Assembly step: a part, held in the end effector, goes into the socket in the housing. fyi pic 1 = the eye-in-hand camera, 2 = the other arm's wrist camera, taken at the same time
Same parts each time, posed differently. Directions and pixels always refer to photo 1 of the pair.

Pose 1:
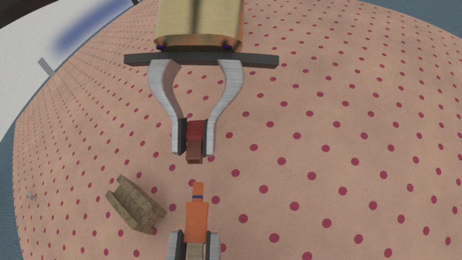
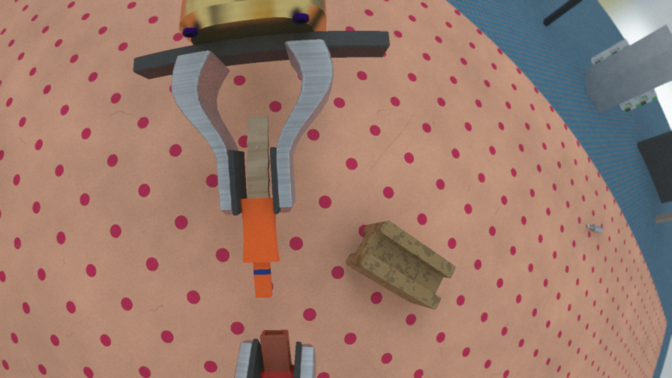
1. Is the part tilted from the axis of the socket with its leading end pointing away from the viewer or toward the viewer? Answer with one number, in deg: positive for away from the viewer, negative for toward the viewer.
0
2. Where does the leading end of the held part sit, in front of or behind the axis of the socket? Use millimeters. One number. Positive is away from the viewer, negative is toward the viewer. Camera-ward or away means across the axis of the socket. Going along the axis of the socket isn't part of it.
2.2
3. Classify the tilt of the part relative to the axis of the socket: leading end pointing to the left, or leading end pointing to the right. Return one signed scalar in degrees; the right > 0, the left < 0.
0
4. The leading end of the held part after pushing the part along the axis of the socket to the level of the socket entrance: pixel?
(199, 163)

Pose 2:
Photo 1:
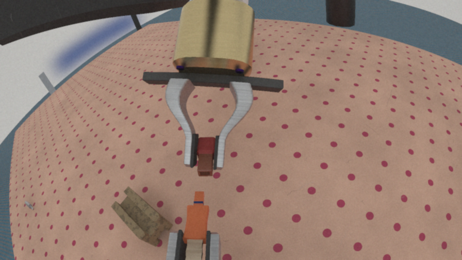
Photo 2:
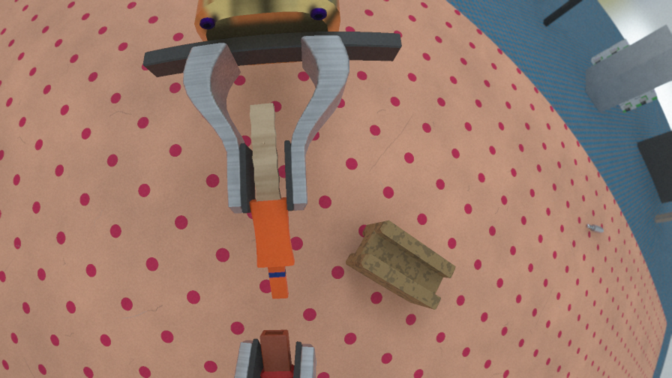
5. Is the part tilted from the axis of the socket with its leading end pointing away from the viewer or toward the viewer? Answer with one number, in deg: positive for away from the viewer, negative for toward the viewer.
15
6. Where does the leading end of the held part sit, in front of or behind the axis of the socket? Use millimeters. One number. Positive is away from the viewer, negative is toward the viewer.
3.7
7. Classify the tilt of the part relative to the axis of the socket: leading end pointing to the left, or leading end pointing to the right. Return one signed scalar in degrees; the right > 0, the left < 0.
1
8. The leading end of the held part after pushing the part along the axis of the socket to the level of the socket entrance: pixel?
(201, 176)

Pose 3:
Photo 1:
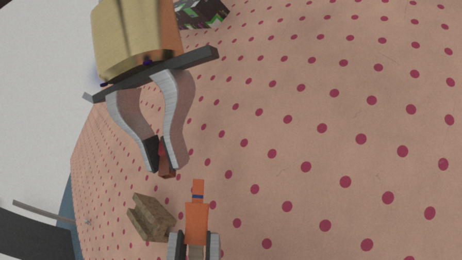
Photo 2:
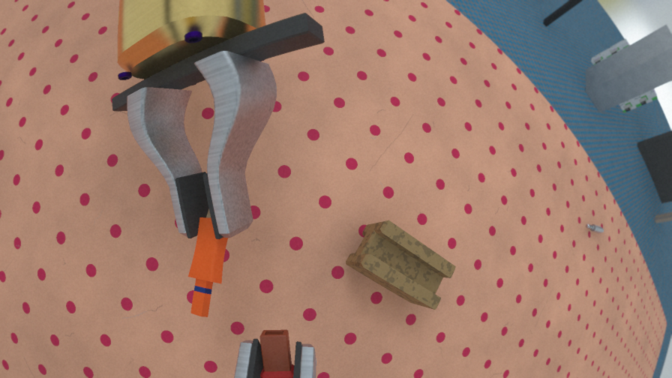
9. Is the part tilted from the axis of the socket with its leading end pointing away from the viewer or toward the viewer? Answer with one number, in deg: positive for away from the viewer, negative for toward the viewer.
-16
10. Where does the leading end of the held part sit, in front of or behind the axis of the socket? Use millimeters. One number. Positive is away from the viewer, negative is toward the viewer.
-17.1
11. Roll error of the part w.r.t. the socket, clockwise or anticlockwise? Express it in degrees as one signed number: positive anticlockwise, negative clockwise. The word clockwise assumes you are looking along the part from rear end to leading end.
-25
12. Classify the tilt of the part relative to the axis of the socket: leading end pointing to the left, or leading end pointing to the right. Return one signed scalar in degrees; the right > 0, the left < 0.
1
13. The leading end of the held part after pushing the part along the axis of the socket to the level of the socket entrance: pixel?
(198, 167)

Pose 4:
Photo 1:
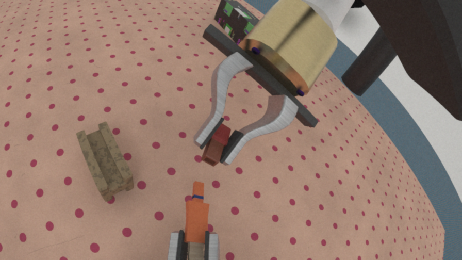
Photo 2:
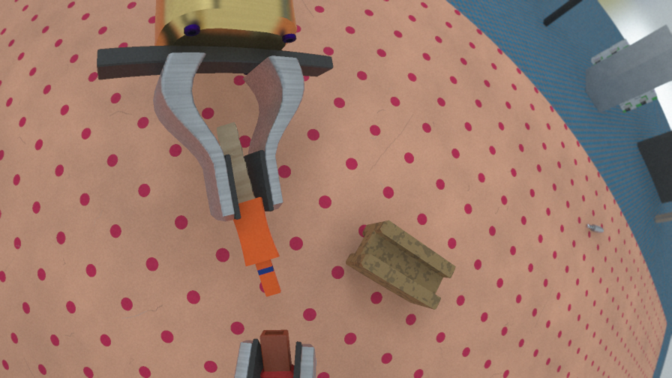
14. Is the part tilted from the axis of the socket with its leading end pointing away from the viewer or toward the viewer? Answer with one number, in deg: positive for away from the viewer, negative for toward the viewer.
-4
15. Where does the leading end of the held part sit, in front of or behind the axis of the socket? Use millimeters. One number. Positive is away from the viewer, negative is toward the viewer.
5.4
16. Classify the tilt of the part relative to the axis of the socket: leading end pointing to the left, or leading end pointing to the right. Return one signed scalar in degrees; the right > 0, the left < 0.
-14
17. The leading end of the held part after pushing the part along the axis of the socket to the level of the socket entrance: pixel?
(204, 165)
